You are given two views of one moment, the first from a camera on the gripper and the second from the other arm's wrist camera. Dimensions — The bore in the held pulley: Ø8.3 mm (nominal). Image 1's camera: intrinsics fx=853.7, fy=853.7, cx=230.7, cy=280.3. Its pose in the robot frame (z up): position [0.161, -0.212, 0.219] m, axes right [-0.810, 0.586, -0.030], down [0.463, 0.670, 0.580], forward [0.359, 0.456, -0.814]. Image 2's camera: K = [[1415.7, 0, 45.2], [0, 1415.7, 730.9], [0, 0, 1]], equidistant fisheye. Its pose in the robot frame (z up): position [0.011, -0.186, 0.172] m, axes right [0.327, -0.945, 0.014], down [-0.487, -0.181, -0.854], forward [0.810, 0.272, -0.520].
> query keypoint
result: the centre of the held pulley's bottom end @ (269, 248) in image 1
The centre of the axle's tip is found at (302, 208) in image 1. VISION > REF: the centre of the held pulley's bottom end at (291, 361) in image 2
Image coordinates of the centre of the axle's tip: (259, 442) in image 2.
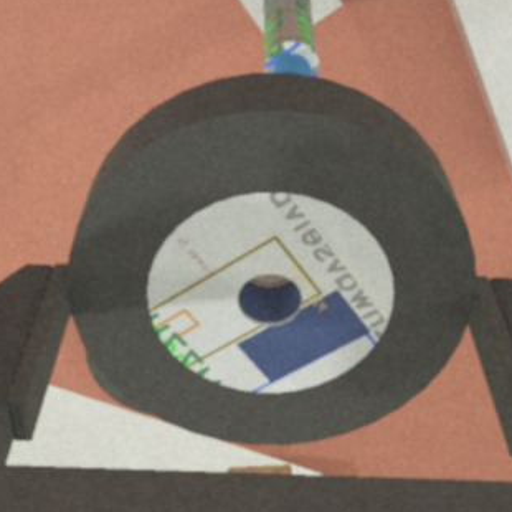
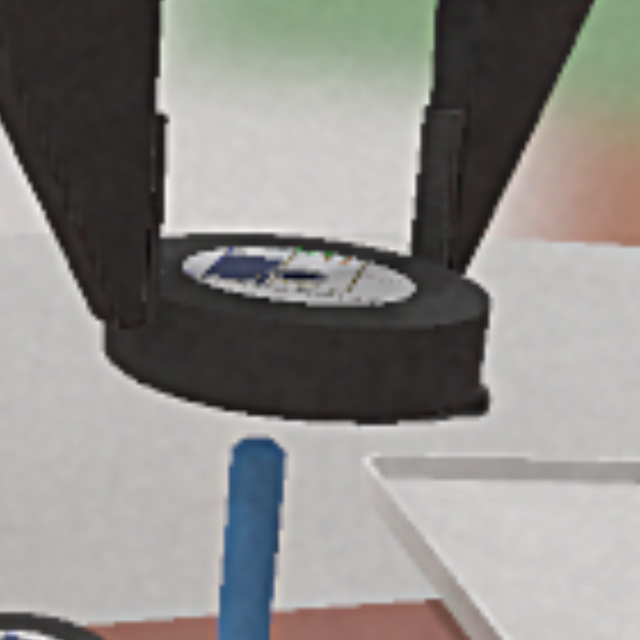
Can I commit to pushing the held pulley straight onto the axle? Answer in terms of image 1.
No. Move the held pulley 5 mm to the right. Then slide it straight on.
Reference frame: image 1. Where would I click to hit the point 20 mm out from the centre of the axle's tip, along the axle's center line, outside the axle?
(308, 286)
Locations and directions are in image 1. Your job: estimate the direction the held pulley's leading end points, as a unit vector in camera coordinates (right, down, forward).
[0.03, -0.57, 0.82]
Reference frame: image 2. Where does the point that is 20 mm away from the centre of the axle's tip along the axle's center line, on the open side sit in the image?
(269, 301)
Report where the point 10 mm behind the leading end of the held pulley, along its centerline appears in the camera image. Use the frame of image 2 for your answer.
(297, 291)
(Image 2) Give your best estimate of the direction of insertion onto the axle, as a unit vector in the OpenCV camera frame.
[-0.01, 0.85, 0.52]
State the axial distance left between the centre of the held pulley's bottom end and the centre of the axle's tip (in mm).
11 mm
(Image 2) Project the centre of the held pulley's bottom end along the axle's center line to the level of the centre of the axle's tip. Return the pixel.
(285, 436)
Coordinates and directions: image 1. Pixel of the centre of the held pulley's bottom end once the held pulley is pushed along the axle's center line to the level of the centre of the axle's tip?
(268, 208)
